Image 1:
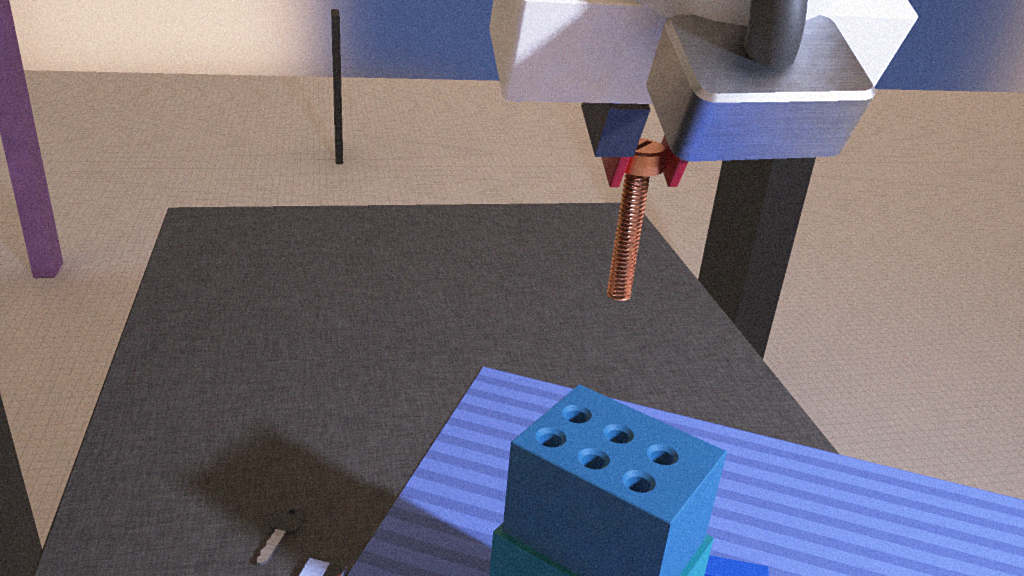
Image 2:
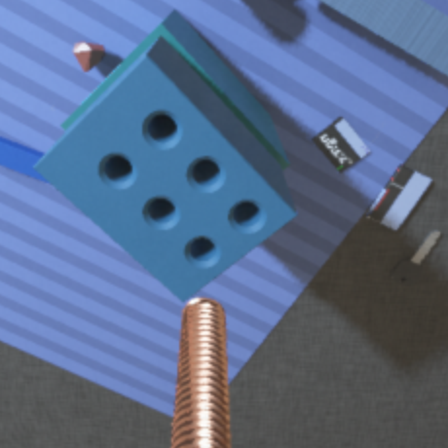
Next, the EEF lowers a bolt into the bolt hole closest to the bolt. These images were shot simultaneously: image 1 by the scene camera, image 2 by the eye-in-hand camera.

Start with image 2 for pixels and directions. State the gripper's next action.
It's lined up and straight, so slide it straight in.
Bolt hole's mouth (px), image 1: (593, 458)
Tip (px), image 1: (618, 295)
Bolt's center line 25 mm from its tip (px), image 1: (627, 240)
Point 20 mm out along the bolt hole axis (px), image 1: (599, 423)
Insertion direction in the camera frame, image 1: [-0.08, 0.87, 0.48]
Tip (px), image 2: (203, 314)
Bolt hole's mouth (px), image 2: (206, 174)
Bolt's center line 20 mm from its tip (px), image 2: (202, 379)
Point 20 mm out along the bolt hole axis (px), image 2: (205, 196)
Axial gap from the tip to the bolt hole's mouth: 85.9 mm
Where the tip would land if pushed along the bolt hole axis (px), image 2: (207, 174)
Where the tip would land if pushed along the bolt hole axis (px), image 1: (593, 458)
